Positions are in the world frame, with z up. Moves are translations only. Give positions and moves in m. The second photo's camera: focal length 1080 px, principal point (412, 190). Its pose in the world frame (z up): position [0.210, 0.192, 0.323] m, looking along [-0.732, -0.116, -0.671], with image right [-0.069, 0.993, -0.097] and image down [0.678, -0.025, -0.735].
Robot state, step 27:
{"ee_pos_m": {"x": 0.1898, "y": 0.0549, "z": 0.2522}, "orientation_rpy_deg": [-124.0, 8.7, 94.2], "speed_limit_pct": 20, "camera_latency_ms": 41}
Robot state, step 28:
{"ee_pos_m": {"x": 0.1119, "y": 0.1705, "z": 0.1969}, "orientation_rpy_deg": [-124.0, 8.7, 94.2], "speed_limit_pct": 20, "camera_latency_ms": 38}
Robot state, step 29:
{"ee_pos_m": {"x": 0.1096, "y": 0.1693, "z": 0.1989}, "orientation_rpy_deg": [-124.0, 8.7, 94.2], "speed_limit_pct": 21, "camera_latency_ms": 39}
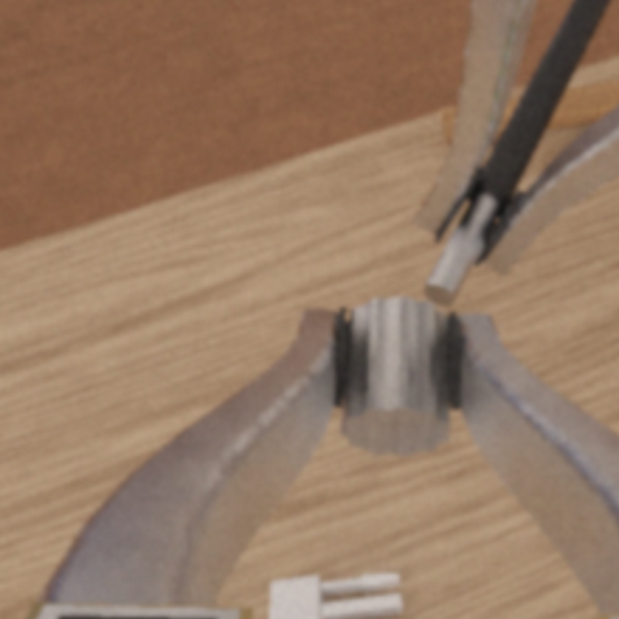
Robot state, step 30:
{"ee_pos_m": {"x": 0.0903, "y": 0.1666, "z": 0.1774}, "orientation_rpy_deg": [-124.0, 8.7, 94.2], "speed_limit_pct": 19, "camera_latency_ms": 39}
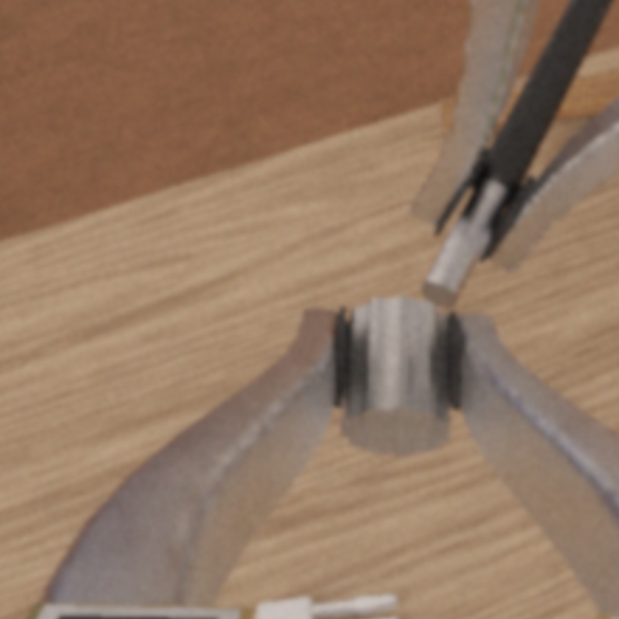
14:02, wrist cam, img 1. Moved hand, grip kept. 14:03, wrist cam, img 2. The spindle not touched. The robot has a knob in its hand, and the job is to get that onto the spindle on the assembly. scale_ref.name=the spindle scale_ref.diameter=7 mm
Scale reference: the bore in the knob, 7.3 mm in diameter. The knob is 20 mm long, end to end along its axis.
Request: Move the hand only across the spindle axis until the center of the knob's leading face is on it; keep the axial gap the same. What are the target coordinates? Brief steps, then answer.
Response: Now at {"x": 0.0903, "y": 0.1666, "z": 0.1774}
Move by {"x": 0.0013, "y": 0.0038, "z": -0.0006}
x: 0.0903 + 0.0013 = 0.0916
y: 0.1666 + 0.0038 = 0.1704
z: 0.1774 - 0.0006 = 0.1768
Final answer: {"x": 0.0916, "y": 0.1704, "z": 0.1768}

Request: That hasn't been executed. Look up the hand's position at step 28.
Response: {"x": 0.1119, "y": 0.1705, "z": 0.1969}

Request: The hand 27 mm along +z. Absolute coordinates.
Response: {"x": 0.0903, "y": 0.1666, "z": 0.2044}
